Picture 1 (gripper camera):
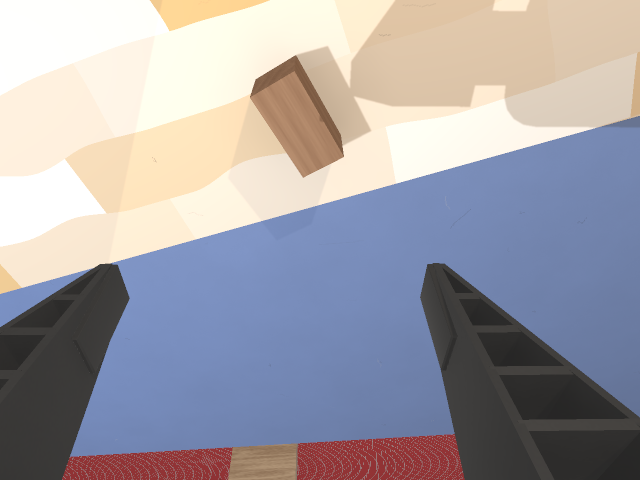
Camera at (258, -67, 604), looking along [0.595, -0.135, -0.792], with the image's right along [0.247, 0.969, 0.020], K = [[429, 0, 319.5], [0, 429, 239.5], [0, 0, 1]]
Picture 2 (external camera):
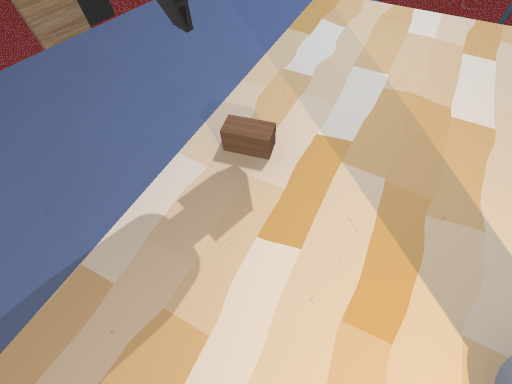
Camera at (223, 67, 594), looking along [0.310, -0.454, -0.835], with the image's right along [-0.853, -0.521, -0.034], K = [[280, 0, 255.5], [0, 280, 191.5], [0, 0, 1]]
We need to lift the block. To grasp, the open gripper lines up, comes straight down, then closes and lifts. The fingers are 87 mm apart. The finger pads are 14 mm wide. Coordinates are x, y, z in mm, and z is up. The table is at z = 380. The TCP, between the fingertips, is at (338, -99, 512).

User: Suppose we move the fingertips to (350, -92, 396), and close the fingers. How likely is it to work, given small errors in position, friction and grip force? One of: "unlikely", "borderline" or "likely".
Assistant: likely

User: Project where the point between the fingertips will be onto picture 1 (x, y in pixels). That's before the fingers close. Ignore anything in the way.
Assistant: (309, 141)
